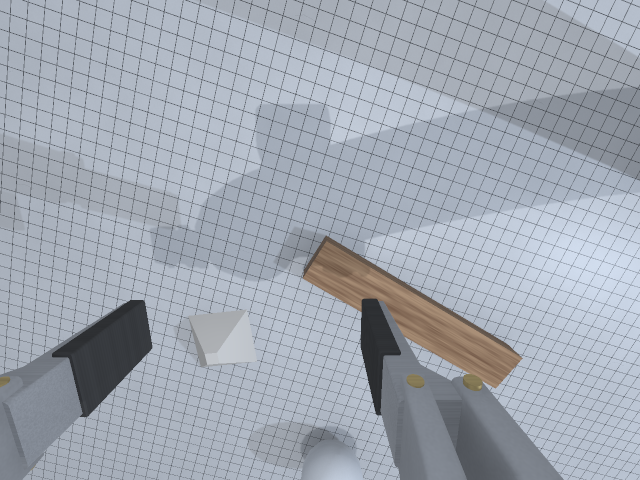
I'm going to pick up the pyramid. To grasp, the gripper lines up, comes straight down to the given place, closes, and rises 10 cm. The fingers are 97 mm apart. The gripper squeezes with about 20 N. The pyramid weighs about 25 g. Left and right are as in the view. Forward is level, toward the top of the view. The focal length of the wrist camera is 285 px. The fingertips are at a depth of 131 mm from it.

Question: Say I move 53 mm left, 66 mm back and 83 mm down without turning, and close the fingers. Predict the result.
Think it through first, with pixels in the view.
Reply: Open fingertips: (156, 344) and (277, 344)
Their height above the table: 17 mm
Way in: clear.
The fingers overlap it by 10 mm from their tips.
They meet a corner or a slope.
That's too steep for friction to hold.
Answer: It slips out of the fingers as they lift.
